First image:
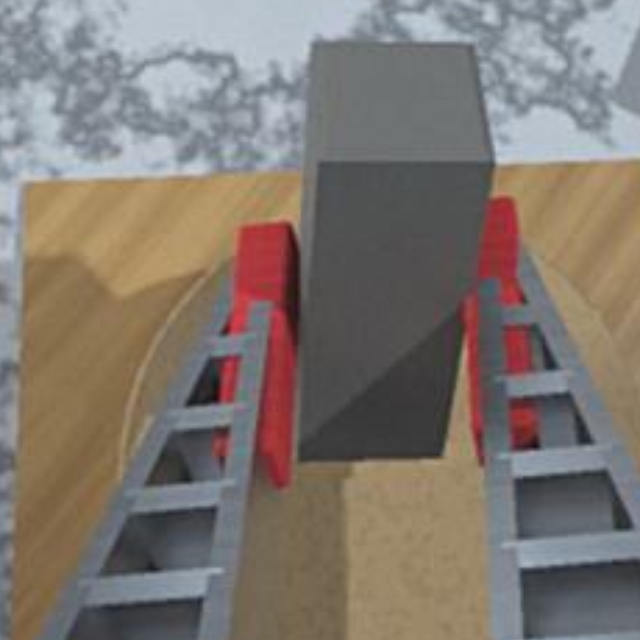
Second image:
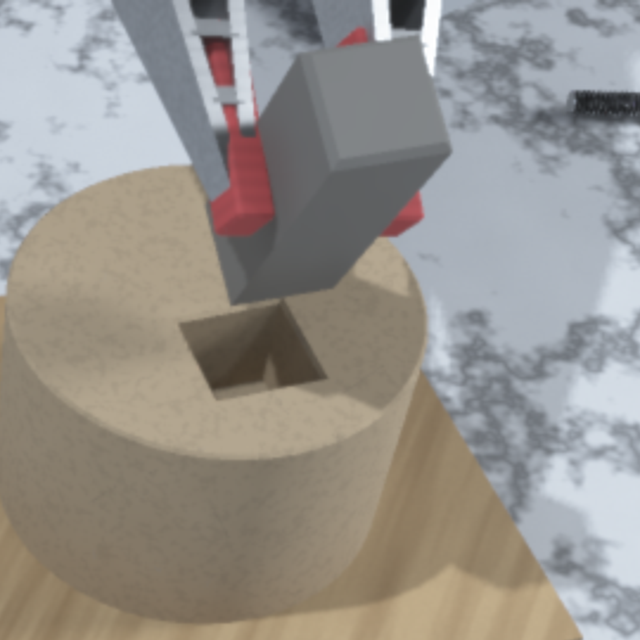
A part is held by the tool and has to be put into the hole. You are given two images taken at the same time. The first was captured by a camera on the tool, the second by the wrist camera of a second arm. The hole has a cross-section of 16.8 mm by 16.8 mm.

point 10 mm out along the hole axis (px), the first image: (385, 353)
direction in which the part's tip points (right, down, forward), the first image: [-0.08, 0.77, 0.63]
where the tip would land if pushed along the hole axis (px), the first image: (355, 422)

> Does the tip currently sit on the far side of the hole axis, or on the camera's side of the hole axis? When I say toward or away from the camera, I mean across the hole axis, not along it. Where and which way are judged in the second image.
far side
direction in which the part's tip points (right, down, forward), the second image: [-0.11, 0.20, 0.97]
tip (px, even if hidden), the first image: (364, 404)
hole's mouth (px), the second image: (249, 348)
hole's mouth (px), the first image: (377, 369)
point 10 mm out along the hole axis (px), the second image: (259, 299)
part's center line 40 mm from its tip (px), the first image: (393, 153)

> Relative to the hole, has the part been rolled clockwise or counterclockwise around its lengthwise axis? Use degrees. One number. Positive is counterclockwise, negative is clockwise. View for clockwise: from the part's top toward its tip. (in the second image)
-2

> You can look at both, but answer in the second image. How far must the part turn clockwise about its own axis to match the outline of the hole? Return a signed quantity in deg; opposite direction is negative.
-2

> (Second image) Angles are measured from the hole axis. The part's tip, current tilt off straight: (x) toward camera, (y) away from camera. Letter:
y

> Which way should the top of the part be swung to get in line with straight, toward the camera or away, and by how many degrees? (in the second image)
Away from the camera, 24°
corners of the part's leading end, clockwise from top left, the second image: (211, 213), (299, 199), (322, 285), (233, 301)
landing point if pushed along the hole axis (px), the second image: (253, 316)

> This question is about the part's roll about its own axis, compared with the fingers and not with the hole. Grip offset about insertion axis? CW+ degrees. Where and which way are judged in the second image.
-4°

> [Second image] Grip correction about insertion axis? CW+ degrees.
+4°

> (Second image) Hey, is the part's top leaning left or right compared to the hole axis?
right
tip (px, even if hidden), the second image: (266, 249)

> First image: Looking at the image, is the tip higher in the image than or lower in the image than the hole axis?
lower
